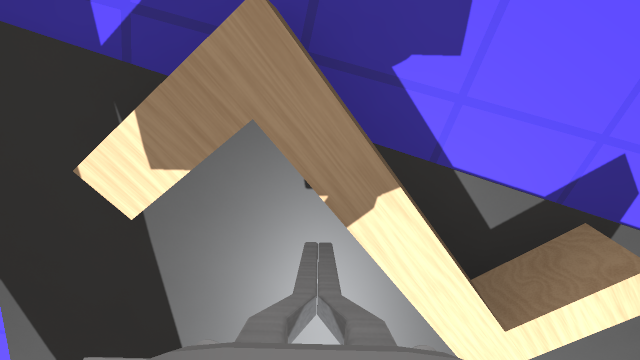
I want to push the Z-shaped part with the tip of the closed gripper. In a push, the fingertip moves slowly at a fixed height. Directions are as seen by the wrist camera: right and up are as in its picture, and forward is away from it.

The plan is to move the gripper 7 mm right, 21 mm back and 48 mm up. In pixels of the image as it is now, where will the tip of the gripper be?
[344, 98]

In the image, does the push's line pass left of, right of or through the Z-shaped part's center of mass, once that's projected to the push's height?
Left of it

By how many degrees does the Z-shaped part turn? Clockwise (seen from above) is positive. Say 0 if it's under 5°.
15
